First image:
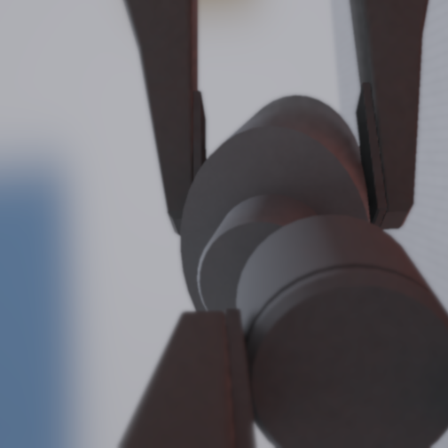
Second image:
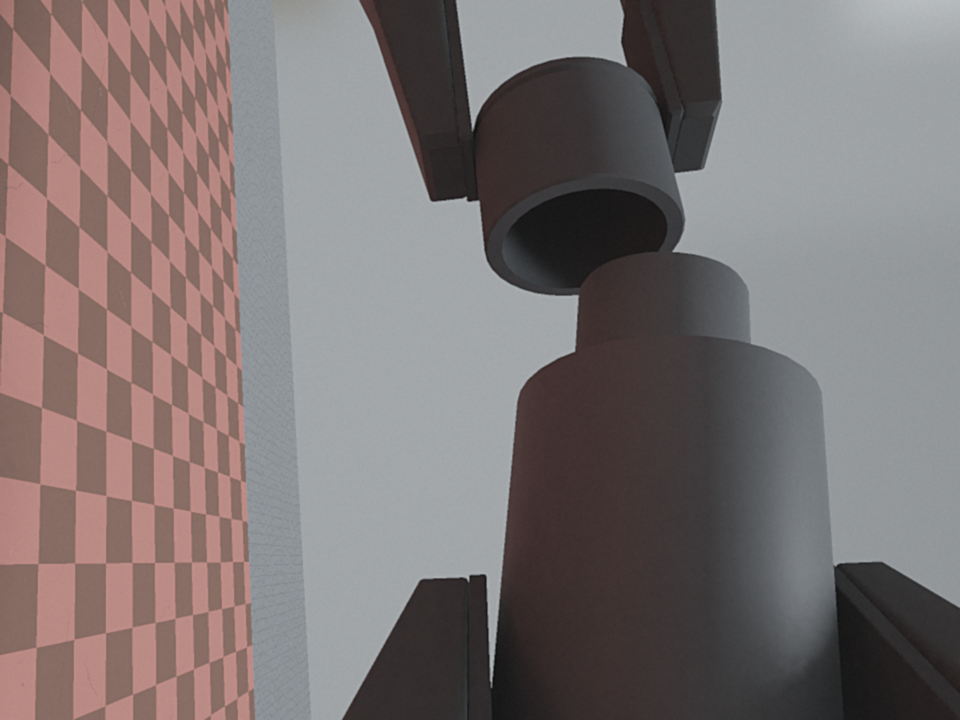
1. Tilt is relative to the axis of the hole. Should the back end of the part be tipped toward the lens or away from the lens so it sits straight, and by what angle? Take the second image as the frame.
Toward the lens, 2.3°
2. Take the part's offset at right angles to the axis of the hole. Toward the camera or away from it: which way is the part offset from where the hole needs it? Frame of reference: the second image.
Away
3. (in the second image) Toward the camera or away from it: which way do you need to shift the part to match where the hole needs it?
Toward
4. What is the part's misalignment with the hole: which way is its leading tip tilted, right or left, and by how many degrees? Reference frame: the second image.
Right, 11.5 degrees
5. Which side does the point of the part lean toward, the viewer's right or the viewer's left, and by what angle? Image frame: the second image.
The viewer's right, 11.5°
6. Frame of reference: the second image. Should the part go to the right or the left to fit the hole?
It should go to the left.
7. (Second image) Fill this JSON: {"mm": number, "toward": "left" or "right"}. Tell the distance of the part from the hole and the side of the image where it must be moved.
{"mm": 10, "toward": "left"}
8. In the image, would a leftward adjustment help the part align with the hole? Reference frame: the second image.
Yes
